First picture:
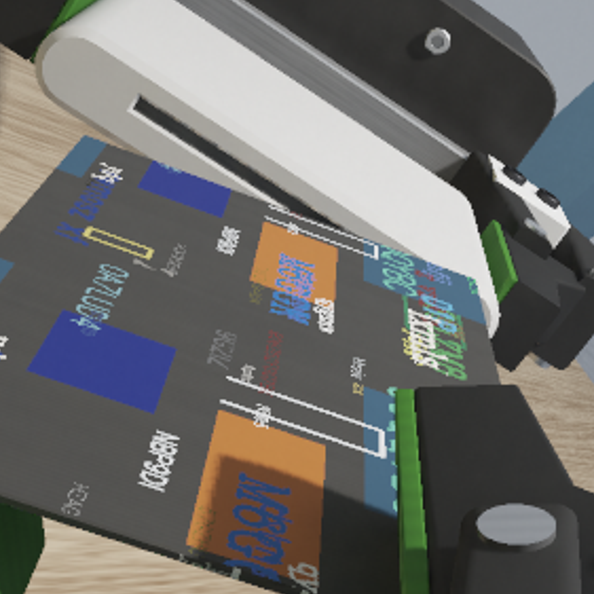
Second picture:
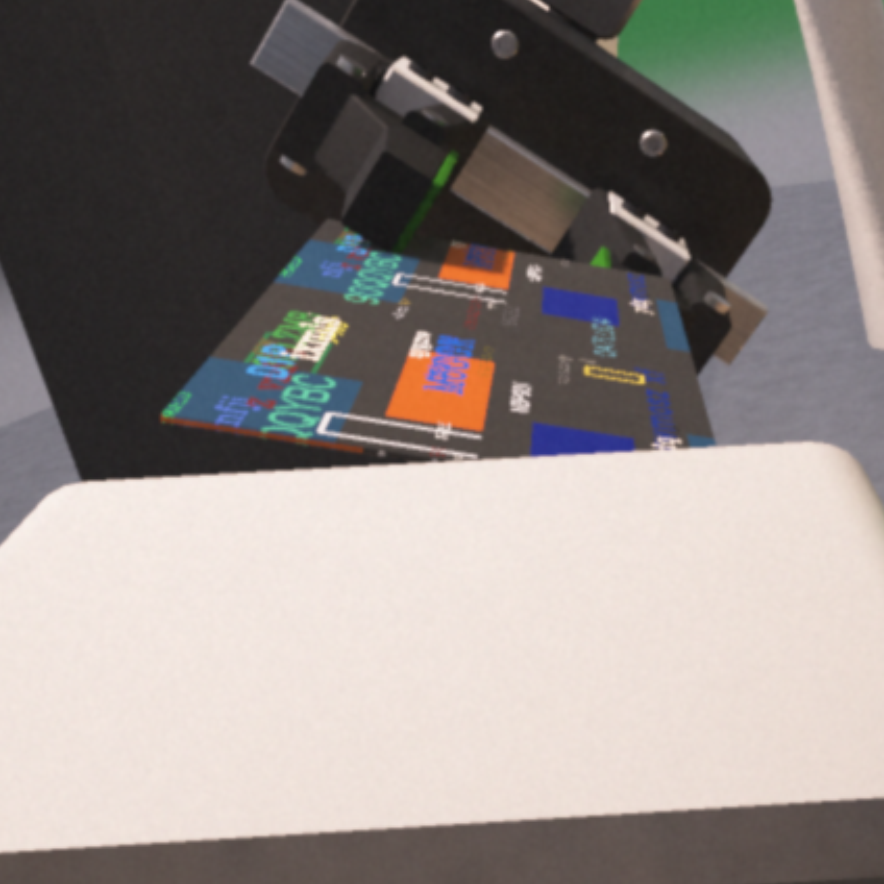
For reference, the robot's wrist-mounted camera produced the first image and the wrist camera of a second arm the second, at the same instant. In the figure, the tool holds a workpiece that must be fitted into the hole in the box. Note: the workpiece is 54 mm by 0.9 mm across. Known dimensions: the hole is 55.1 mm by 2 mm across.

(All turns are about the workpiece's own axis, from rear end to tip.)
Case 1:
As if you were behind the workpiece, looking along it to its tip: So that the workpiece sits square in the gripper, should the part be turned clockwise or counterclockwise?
Counterclockwise
